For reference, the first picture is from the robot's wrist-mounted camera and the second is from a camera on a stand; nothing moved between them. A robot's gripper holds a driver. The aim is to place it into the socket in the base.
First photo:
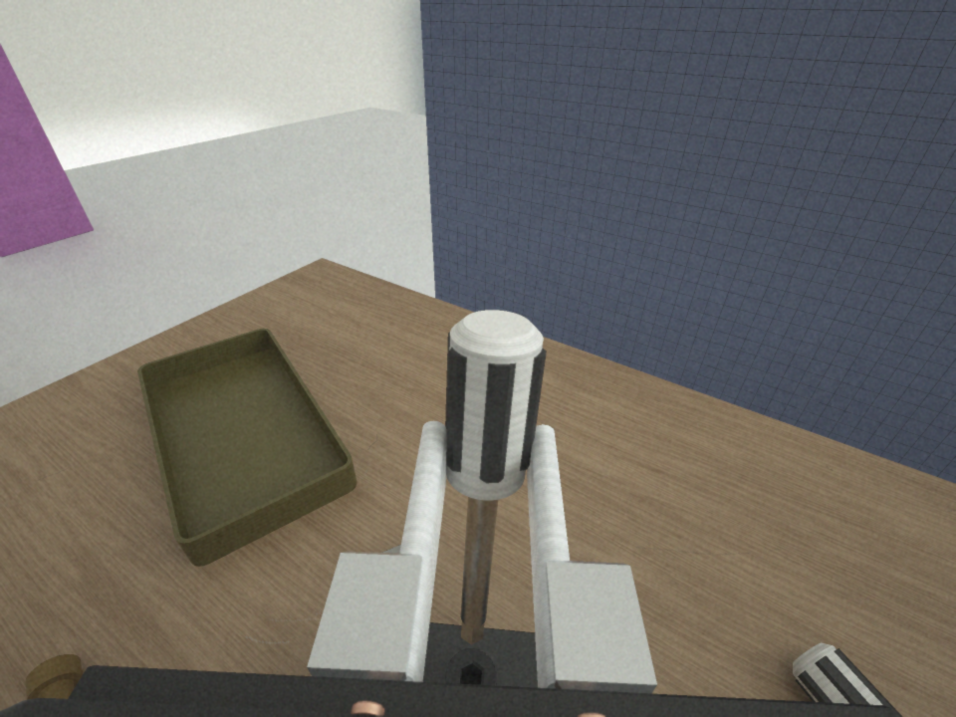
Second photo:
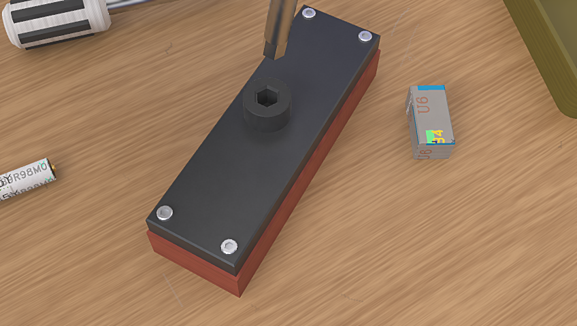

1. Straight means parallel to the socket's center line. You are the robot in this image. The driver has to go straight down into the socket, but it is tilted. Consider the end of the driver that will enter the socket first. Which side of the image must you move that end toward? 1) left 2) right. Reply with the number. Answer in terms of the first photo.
2

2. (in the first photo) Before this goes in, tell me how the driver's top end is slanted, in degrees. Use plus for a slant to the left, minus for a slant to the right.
-3°

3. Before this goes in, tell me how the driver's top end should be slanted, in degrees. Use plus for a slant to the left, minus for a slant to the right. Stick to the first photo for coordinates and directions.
+3°

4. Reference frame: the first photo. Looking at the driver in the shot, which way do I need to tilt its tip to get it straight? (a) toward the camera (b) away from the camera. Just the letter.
b

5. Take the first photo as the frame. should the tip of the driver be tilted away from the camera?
yes

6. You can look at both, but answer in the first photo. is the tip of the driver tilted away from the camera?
no

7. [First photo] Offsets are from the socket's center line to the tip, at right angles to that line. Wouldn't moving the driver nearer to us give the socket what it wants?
Yes

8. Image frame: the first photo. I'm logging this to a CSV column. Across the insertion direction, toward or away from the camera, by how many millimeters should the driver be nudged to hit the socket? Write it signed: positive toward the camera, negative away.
3.1

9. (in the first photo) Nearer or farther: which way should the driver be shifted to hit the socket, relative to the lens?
Nearer
